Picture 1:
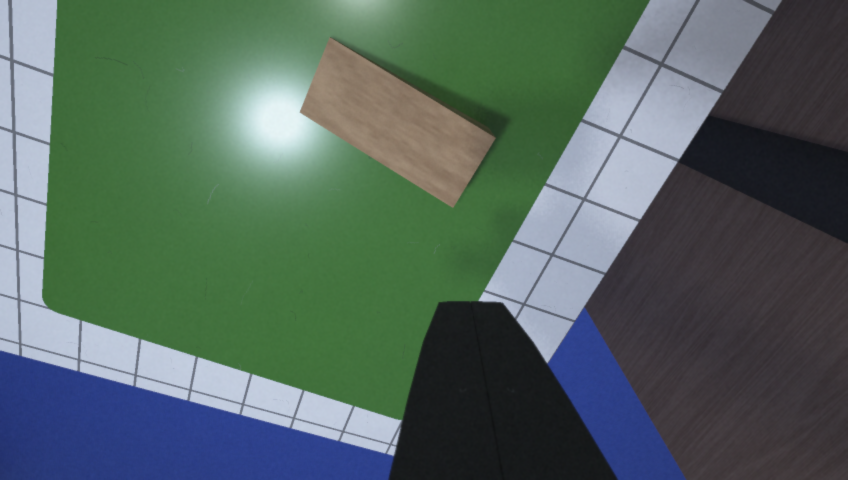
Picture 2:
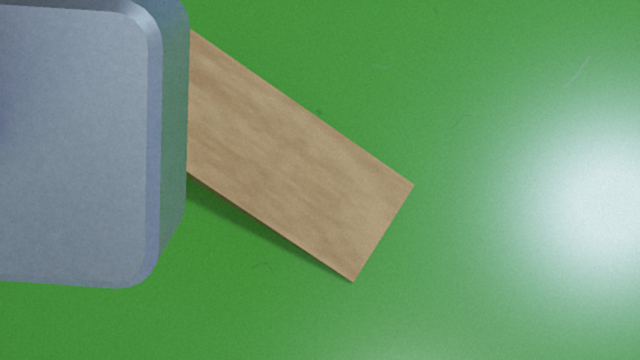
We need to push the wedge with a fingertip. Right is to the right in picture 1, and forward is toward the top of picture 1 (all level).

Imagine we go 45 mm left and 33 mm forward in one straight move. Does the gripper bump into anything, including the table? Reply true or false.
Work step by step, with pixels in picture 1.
Path of the gripper's tip: [469, 309] to [254, 174]
Height above the table: 203 mm to 203 mm
Nothing is in the way.
Answer: false
